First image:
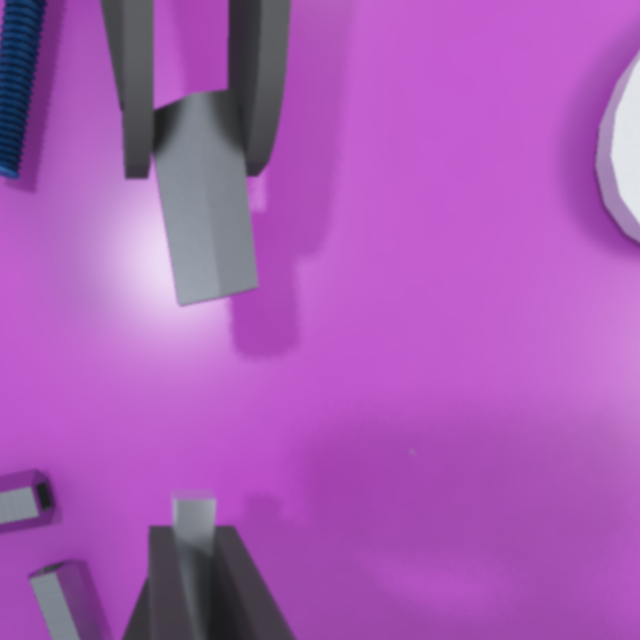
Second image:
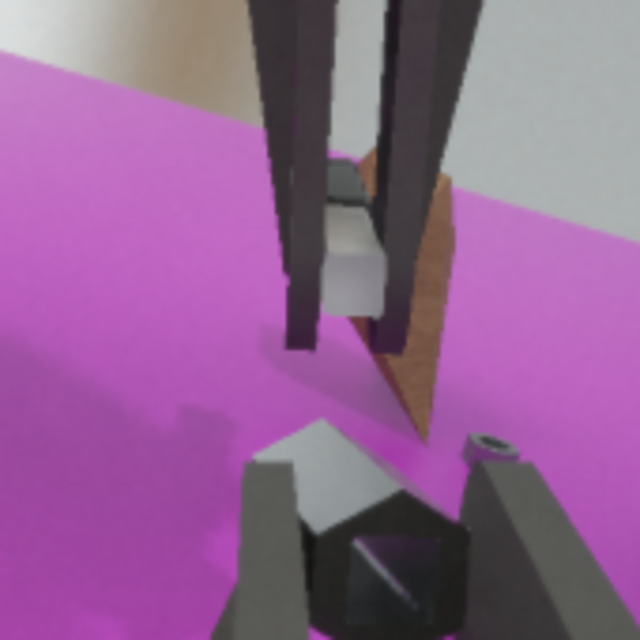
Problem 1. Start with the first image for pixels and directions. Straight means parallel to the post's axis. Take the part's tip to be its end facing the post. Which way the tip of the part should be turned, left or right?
It should be turned to the left.
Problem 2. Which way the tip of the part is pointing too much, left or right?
It points too much to the right.
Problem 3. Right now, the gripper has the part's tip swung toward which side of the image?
Right
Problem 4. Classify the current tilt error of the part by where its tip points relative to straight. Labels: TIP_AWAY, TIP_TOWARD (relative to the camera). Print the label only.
TIP_AWAY
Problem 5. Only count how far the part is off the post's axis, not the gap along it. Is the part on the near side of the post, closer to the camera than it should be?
No
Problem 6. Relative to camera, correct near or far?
Near
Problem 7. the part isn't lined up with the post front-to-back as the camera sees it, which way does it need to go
forward, toward the camera
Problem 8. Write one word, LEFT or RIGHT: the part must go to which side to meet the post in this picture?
LEFT
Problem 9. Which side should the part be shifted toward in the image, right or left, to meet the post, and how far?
Left, 2.2 mm
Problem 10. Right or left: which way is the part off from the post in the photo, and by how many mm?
Right, 2.2 mm
